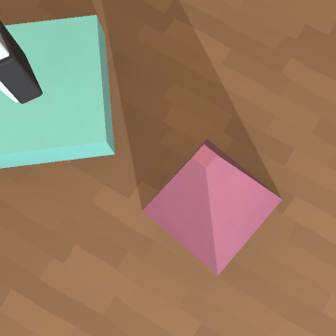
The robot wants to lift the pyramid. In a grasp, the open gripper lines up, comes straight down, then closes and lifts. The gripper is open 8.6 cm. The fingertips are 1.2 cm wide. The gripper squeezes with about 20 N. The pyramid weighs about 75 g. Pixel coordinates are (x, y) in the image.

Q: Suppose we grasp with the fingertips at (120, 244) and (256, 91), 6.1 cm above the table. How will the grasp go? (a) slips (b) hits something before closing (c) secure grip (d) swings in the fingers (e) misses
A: c
